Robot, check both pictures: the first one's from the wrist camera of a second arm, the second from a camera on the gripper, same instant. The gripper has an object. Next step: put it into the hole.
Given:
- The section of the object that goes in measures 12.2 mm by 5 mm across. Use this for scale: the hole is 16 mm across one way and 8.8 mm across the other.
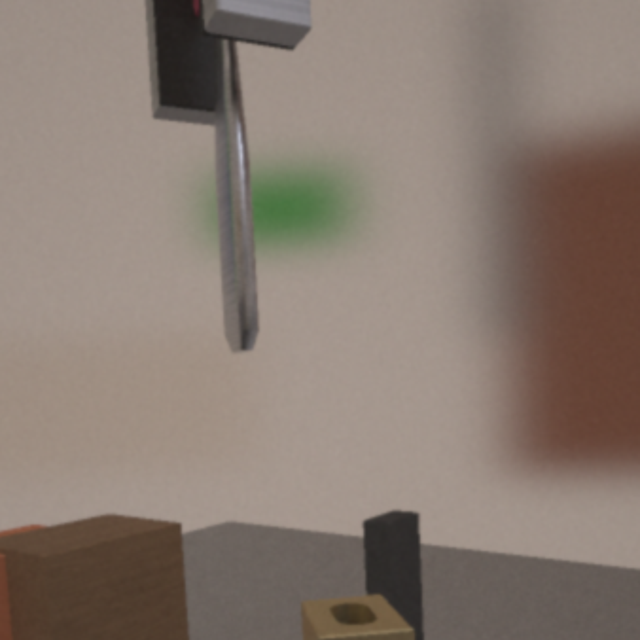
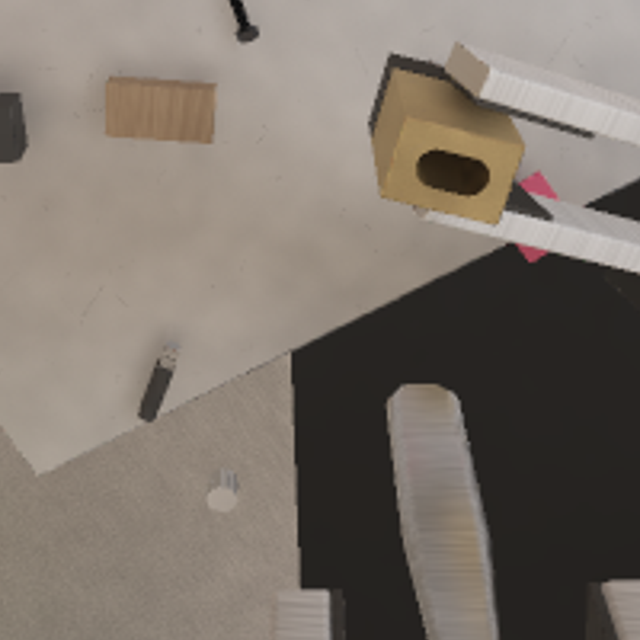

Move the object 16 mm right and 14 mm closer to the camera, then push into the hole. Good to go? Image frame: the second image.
No. Turn the object 18° clockwise, as seen from its back end. Then make that move, and push it straight in.
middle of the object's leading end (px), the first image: (242, 351)
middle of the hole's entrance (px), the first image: (352, 613)
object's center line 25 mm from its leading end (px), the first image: (235, 234)
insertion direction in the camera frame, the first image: [0.06, 1.00, 0.05]
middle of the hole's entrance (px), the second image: (452, 172)
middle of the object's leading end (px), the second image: (420, 391)
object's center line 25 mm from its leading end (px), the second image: (436, 480)
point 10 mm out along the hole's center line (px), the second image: (458, 190)
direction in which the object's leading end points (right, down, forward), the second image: [0.03, -0.33, 0.94]
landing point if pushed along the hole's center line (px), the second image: (395, 248)
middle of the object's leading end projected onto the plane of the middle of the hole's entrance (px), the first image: (257, 612)

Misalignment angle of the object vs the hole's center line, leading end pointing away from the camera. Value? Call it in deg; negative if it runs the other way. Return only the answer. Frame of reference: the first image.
0

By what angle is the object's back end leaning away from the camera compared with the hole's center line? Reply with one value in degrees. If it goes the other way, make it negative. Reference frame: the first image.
0

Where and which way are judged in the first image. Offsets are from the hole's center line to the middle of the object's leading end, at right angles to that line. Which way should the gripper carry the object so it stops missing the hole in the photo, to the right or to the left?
It should carry it to the right.

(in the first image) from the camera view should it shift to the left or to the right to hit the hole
to the right
